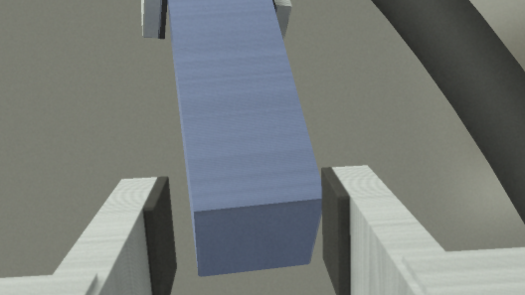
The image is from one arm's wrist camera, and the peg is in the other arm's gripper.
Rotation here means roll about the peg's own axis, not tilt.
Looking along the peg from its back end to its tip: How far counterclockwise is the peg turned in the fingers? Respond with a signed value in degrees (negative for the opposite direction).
-8
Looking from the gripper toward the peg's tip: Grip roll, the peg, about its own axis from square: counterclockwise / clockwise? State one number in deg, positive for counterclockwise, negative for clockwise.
-8
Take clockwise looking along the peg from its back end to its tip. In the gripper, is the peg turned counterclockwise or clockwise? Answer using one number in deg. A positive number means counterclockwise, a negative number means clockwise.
-8
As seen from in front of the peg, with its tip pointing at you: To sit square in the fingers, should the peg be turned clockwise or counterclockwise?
clockwise
